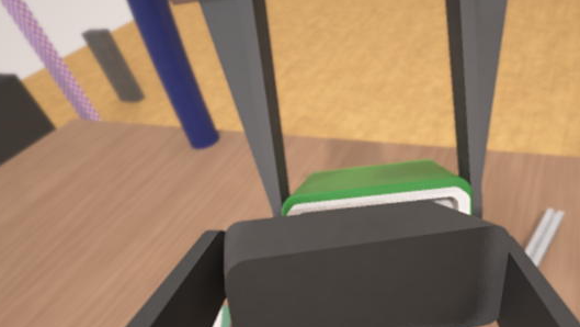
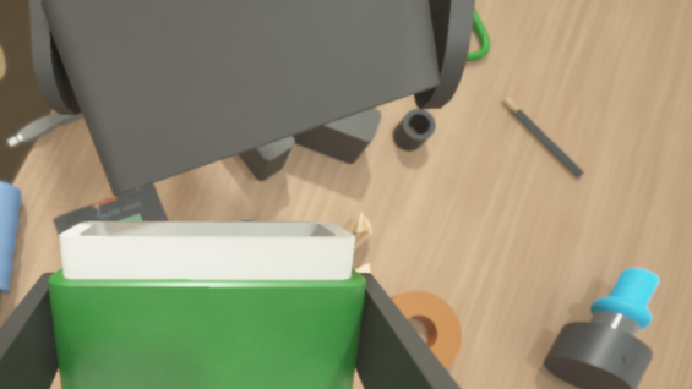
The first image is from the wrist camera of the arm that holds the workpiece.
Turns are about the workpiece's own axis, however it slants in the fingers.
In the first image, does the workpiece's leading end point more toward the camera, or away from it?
Away

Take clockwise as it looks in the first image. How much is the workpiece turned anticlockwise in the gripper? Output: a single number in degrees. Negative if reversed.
+4

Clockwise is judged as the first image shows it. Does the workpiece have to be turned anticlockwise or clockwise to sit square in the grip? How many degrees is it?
Clockwise, 4°

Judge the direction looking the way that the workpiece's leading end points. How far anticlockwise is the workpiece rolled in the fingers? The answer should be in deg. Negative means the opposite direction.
+4

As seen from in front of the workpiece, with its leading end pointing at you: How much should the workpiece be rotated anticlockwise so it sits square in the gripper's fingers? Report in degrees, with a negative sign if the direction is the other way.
+4
